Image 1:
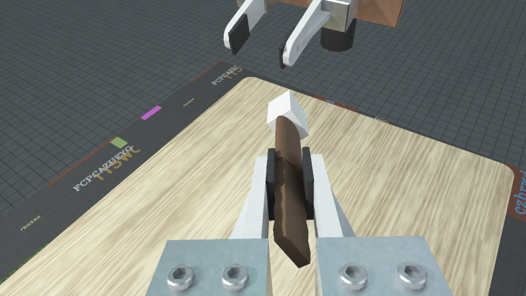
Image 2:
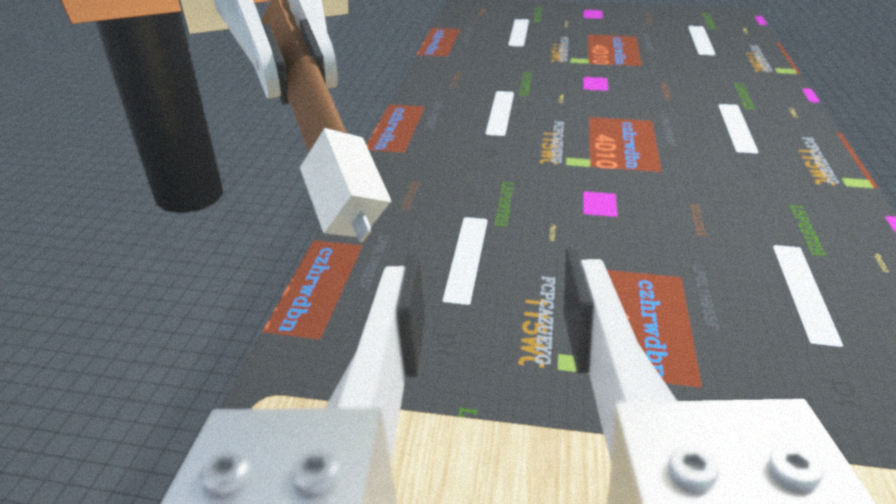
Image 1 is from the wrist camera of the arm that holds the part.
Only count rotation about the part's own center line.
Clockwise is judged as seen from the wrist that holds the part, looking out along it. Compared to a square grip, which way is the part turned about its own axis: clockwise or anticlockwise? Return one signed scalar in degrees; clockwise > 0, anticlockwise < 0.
-31
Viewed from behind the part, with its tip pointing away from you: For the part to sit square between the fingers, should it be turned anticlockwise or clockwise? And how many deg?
Clockwise, 31°
